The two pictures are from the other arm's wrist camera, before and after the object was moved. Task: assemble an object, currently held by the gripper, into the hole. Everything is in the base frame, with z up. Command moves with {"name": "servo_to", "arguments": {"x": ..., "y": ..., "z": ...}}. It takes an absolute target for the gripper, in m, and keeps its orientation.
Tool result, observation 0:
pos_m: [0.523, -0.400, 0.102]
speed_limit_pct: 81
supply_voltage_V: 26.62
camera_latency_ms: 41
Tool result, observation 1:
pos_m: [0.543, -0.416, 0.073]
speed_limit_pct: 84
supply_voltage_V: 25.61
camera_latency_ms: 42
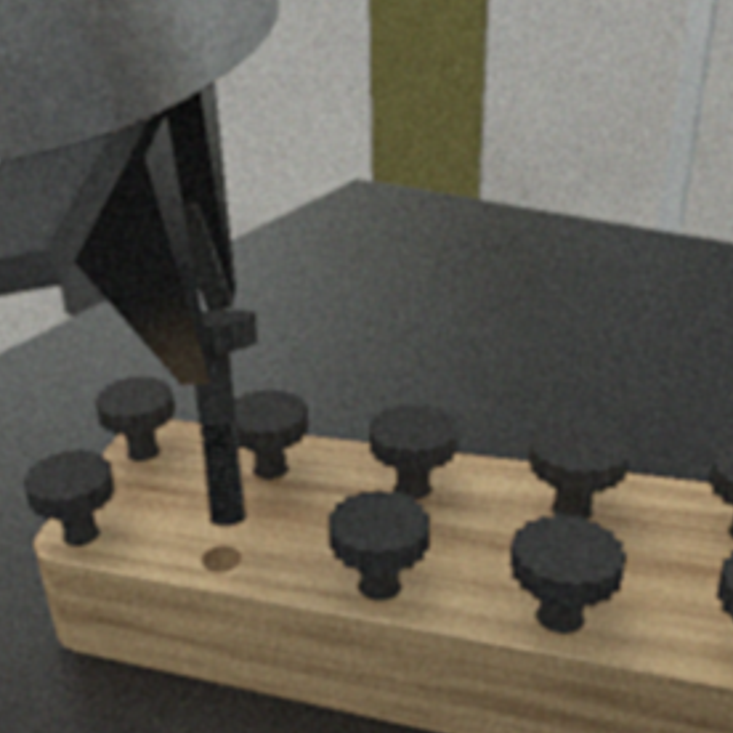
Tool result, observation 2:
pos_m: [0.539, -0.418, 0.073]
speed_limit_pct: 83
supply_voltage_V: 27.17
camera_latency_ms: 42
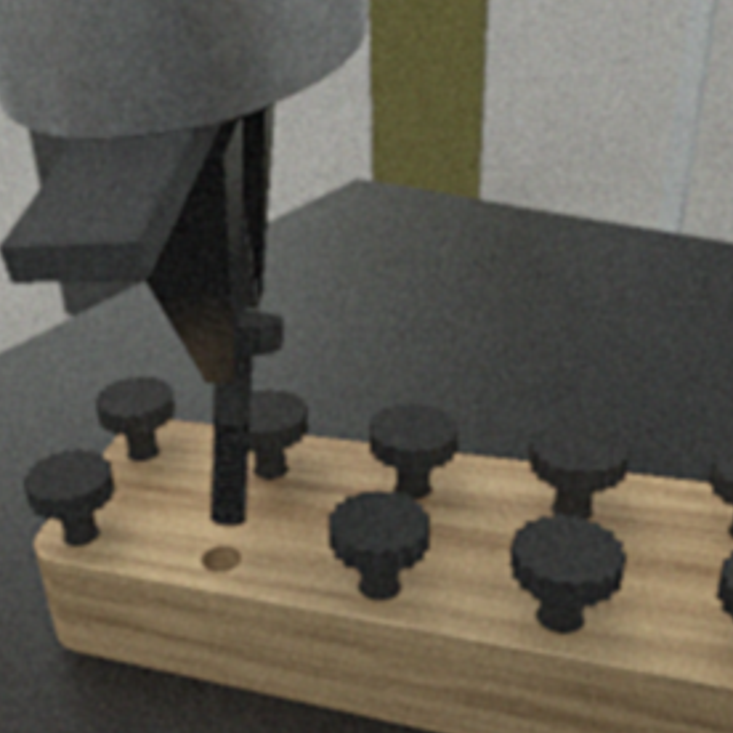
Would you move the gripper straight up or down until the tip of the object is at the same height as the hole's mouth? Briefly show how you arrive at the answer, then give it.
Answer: Now at [0.539, -0.418, 0.073]
Move by [0.000, 0.000, -0.009]
x: 0.539 + 0.000 = 0.539
y: -0.418 + 0.000 = -0.418
z: 0.073 - 0.009 = 0.064
Final answer: {"name": "servo_to", "arguments": {"x": 0.539, "y": -0.418, "z": 0.064}}
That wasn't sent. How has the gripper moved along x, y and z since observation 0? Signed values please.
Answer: [0.016, -0.018, -0.029]
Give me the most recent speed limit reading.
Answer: 83%
